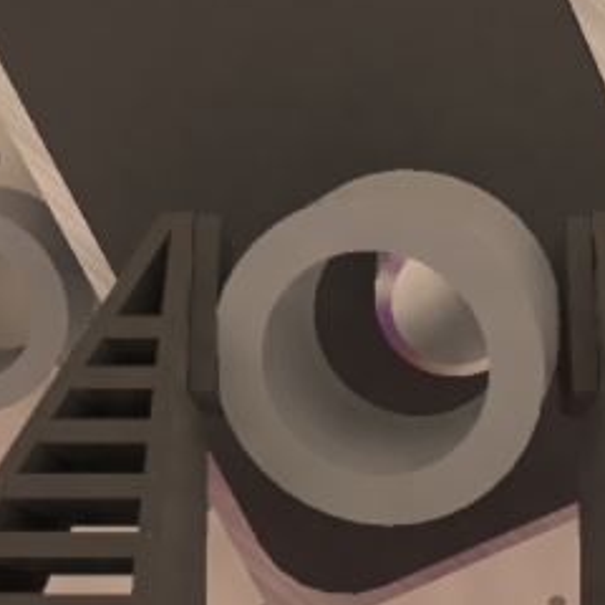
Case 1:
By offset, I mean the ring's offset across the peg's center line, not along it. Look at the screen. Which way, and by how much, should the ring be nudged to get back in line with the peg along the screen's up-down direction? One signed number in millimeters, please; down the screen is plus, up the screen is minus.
+1.2 mm
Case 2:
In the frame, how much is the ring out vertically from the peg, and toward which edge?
1.2 mm, toward the top edge
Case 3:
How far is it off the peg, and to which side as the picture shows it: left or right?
4.6 mm to the left
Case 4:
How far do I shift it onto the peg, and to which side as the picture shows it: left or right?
4.6 mm to the right
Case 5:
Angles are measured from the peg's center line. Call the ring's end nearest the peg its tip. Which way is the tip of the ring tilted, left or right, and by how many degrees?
Right, 12.8 degrees
